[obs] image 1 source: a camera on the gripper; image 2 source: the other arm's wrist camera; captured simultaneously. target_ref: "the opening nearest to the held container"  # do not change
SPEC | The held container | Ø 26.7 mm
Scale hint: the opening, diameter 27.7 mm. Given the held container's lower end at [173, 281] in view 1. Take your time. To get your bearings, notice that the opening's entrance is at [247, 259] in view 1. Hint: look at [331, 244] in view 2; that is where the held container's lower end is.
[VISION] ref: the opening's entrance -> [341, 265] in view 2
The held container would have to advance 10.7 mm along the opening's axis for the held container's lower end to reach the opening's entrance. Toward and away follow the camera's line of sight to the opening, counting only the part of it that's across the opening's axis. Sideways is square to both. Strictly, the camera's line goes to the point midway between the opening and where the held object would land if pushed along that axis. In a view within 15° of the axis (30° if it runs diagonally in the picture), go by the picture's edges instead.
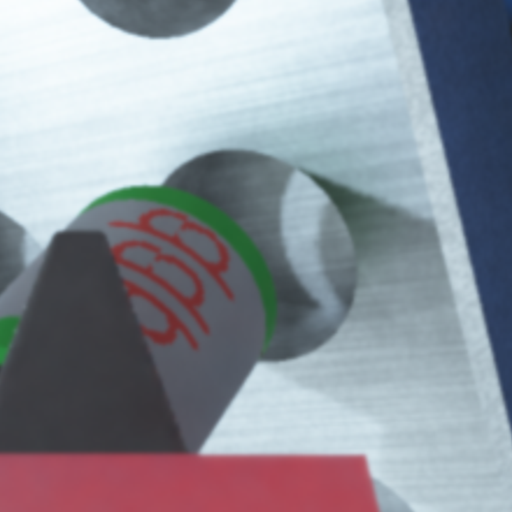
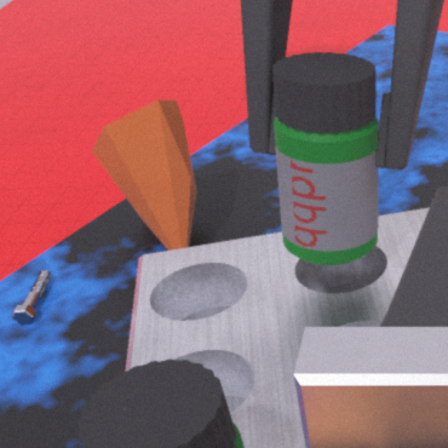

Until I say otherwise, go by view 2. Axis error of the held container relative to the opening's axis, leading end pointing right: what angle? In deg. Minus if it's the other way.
-6
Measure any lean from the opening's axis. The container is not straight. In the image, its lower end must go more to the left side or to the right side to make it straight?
right
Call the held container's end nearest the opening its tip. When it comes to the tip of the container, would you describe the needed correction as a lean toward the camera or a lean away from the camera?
Away
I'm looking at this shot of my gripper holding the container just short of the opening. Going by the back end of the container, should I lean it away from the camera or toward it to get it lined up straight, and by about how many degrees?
Toward the camera, 2°
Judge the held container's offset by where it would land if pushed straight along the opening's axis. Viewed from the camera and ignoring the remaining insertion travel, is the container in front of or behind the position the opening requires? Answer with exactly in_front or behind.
in_front
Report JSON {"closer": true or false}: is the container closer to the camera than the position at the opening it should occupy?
{"closer": true}
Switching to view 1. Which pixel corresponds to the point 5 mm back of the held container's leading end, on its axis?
[156, 302]
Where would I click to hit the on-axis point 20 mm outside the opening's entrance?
[173, 327]
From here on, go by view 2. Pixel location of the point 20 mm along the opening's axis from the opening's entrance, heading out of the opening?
[332, 207]
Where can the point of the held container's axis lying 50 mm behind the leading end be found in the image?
[324, 71]
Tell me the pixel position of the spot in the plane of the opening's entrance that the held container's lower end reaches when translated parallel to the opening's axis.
[335, 274]
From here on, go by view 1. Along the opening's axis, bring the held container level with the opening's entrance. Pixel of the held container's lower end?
[212, 246]
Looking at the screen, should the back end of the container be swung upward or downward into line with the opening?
upward
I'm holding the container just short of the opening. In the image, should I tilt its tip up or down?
Down
